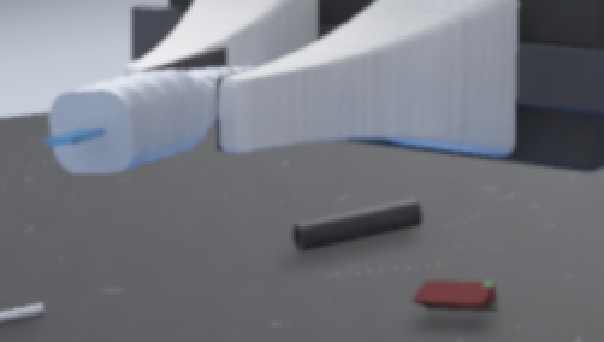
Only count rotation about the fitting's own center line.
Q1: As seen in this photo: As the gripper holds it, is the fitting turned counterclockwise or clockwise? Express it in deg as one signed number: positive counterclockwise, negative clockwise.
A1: 9
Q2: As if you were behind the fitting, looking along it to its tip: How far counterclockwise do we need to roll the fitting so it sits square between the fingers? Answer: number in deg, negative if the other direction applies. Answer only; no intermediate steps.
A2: 9
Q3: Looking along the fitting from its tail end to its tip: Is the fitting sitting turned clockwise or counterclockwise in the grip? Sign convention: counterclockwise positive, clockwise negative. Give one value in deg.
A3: -9
